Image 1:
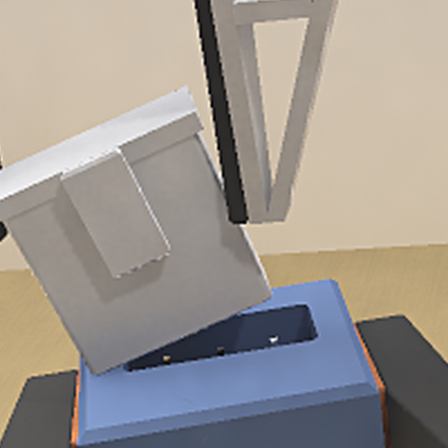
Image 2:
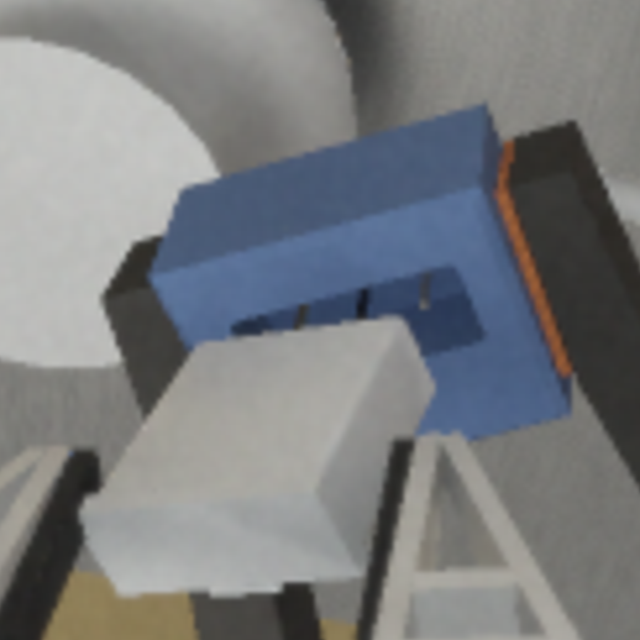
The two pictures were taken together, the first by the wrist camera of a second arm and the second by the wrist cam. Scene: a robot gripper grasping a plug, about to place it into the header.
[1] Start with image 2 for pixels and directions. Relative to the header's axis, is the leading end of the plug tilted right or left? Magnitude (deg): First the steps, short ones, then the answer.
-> Leading end at [315, 365]
20 mm back along its center line: [222, 528]
If it were straight, that would be at [285, 521]
The difference has a component of 61.0 px left
At about 13.05 px/mm, that's 61.0 / 13.05 = 4.7 mm
Its back end leans asin(4.7 / 20) = 14° that way, so its leading end points right
So: Right, 14°

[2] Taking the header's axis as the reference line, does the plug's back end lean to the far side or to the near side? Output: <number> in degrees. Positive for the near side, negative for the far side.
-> -7

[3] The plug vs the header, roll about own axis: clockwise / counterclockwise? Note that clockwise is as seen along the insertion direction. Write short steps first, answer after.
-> Across its leading end, its midline runs from [296, 328] to [335, 402]
Matched to the header, that would run from [297, 327] to [333, 402]
So it's rolled about 2° counterclockwise
So: Counterclockwise

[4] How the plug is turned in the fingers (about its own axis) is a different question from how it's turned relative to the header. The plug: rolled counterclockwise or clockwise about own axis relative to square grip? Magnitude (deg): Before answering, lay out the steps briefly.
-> Across its leading end, its midline runs from [296, 328] to [335, 402]
Square in the fingers, that would run from [309, 327] to [322, 402]
So it's rolled about 17° counterclockwise
So: Counterclockwise, 17°

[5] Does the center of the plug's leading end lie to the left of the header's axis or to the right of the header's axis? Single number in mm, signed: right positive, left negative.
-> -3.1

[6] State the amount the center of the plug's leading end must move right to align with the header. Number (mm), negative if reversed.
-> +3.1

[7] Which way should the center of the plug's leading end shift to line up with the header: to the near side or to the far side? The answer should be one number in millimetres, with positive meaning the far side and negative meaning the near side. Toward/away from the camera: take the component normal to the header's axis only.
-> -2.2

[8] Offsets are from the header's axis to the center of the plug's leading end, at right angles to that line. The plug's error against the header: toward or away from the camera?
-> Away
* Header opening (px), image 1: [218, 336]
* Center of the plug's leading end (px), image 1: [179, 321]
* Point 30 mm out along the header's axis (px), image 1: [172, 69]
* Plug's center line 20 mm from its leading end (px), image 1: [96, 160]
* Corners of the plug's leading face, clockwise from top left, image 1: [90, 343], [262, 266], [274, 298], [92, 379]
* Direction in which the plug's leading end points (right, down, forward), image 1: [0.37, 0.78, 0.51]
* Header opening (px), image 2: [358, 332]
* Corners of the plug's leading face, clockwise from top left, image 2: [194, 341], [402, 313], [439, 390], [235, 414]
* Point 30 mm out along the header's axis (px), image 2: [318, 571]
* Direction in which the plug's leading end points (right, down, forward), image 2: [0.22, -0.56, 0.80]
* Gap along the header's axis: 2.8 mm
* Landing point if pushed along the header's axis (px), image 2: [319, 346]
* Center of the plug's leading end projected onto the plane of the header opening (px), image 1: [184, 344]

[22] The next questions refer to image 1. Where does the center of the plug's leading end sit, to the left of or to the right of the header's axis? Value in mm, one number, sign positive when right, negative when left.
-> -3.8

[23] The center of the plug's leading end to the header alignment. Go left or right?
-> Right
